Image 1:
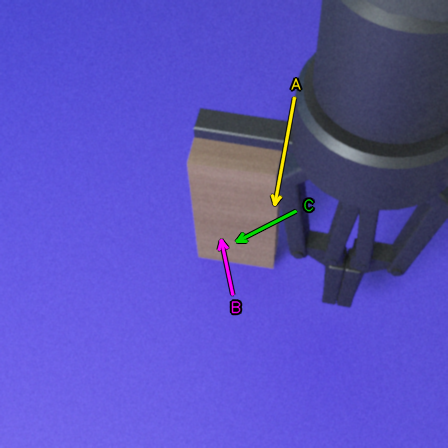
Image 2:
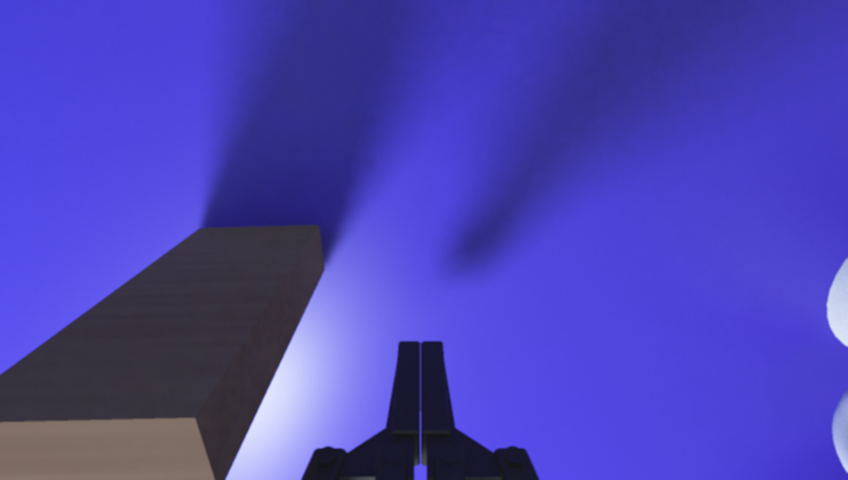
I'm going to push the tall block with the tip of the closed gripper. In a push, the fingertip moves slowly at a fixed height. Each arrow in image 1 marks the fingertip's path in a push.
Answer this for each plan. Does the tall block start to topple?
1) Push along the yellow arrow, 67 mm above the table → Yes.
